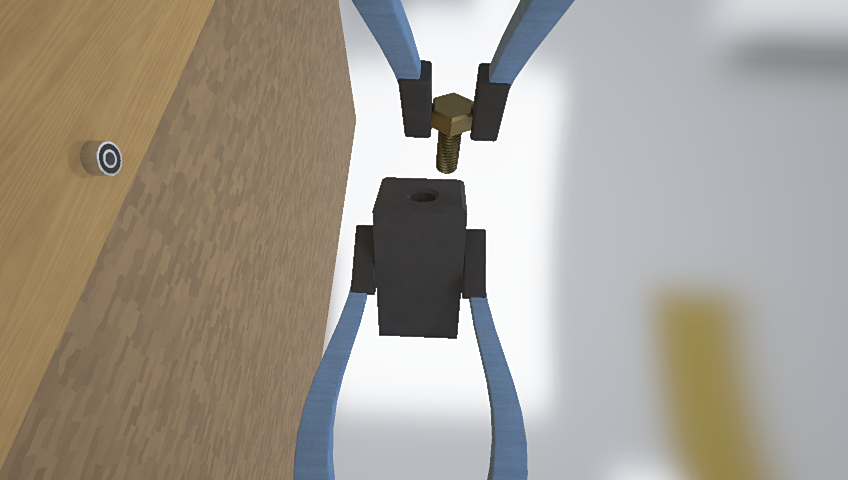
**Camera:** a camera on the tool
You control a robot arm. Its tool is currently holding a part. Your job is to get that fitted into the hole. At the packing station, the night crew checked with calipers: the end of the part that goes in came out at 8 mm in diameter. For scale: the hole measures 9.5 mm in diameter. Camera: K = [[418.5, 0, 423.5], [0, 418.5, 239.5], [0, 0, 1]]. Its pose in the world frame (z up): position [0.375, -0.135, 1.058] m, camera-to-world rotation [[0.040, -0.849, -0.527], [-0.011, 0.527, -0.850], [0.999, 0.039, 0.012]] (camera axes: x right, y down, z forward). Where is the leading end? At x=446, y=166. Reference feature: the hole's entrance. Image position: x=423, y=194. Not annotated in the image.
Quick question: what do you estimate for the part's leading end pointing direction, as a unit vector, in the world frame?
[-0.92, -0.40, 0.00]
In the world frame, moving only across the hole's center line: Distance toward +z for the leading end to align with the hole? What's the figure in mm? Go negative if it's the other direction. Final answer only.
-8.1
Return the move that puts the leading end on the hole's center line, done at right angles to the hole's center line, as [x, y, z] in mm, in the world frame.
[-0.2, 1.0, -8.1]
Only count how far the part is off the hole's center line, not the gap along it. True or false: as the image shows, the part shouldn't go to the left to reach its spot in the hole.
False
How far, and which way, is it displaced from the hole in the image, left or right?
8.1 mm right
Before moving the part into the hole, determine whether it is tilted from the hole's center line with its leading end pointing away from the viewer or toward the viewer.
Away
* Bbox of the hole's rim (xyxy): [410, 189, 435, 200]
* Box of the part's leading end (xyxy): [435, 159, 457, 174]
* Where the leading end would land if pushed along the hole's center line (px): x=445, y=193
